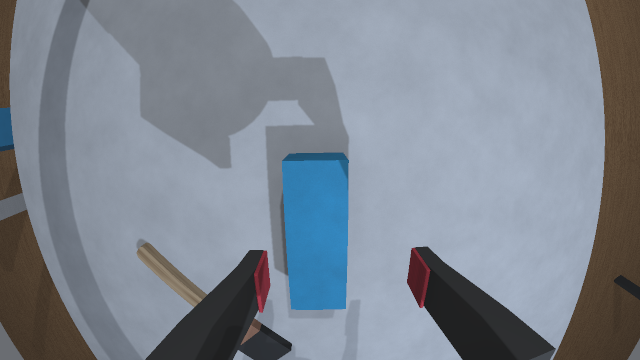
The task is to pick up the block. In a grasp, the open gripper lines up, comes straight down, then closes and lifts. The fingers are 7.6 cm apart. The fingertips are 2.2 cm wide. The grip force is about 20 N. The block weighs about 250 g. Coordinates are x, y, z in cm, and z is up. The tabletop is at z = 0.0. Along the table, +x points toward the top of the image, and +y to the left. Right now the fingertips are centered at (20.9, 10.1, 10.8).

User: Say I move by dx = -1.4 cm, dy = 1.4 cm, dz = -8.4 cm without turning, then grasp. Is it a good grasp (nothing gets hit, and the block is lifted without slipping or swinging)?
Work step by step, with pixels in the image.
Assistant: Open fingertips: (271, 232) and (362, 231)
Their height above the table: 2.4 cm
Way in: clear.
The fingers overlap it by 2.4 cm from their tips.
Width at the pads: 4.5 cm
Once gripped, the pads press on it head-on.
Weight: about 250 g
Center of mass: (317, 232), 0.1 cm horizontally from the middle of where it's gripped
The pads can hold that.
Answer: Yes.

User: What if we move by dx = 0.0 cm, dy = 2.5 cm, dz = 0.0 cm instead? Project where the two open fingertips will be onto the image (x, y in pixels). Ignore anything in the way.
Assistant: (224, 266) and (364, 267)

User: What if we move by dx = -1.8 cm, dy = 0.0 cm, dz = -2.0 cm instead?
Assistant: (276, 277) and (396, 274)

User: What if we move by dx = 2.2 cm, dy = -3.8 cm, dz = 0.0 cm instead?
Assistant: (340, 231) and (474, 224)

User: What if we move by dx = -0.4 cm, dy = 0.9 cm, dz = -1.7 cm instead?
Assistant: (258, 260) and (385, 258)
